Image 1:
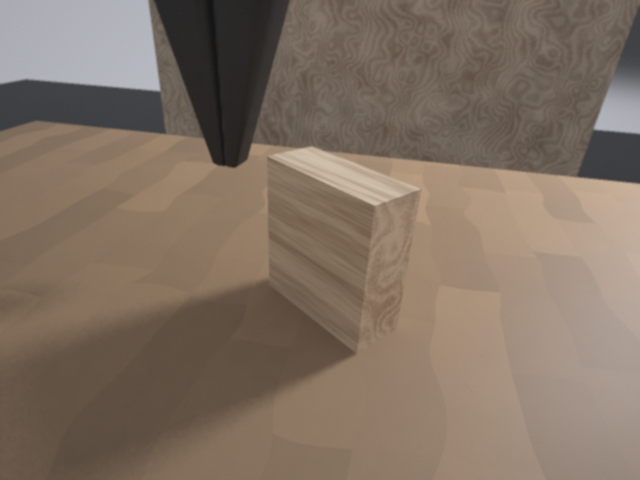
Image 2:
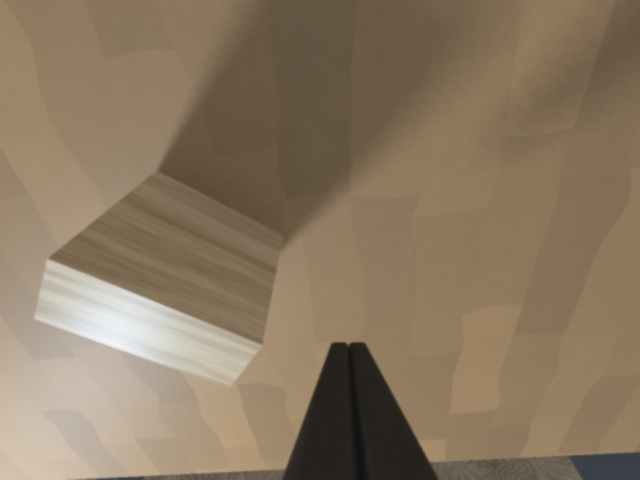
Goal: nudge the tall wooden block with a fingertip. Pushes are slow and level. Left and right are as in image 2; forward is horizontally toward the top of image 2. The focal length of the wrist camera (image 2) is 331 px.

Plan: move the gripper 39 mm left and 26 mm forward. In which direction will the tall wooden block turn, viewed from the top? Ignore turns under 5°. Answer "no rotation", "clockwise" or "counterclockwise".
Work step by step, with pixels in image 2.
The push goes from (347, 352) to (232, 299).
In image 2, it goes mostly left.
The center of mass is at (189, 267). Projected to the push's height, it's at (168, 301).
The push's line passes above the center of mass.
Pushing left, above the center of mass, turns it counterclockwise.
Answer: counterclockwise
